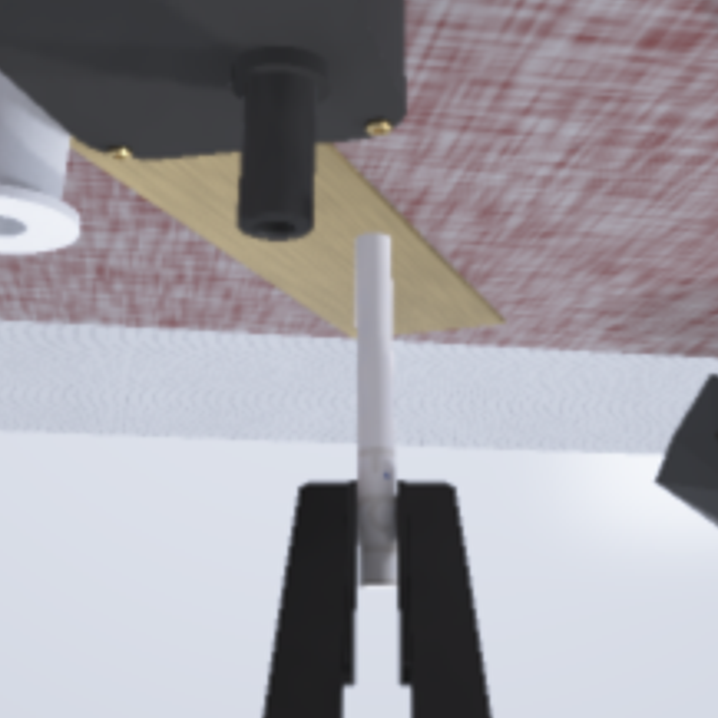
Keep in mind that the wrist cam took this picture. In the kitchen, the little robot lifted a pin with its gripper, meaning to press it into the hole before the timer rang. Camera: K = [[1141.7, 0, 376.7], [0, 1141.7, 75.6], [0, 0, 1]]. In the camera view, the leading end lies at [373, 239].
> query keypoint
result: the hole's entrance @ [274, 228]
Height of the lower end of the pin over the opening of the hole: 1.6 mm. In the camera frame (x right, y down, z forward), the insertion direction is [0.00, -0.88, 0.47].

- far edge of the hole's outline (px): [275, 235]
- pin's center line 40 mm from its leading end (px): [377, 557]
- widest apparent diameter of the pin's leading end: 34 px
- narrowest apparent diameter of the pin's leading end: 12 px
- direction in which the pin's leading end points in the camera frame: [-0.02, -0.87, 0.49]
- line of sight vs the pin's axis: 69°
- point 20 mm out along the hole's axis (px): [268, 376]
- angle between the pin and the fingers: 26°
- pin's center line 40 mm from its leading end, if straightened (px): [372, 558]
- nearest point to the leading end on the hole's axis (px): [274, 240]
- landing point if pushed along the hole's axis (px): [373, 228]
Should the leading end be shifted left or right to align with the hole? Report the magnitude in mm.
left, 13 mm
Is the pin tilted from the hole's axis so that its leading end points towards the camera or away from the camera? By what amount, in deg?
away, 1°
